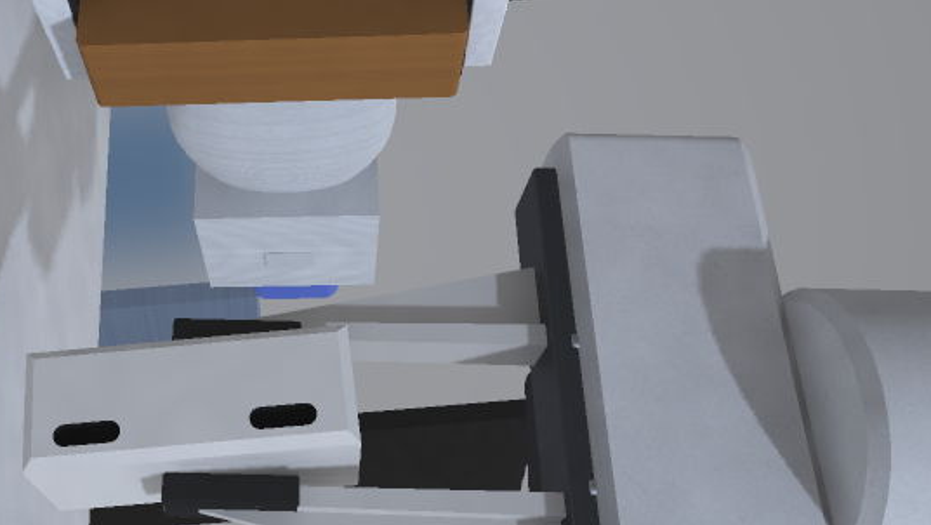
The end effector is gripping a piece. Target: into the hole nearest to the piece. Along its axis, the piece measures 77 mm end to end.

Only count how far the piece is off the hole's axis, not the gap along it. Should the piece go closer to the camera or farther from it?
Closer

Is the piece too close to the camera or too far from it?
Too far

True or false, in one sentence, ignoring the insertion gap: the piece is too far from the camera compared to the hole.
True, it is too far from the camera.

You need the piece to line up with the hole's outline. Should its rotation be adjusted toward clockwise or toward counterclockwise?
It should be adjusted toward counterclockwise.

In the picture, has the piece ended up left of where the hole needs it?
No

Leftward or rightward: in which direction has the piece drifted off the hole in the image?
Rightward

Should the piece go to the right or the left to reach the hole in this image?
The left
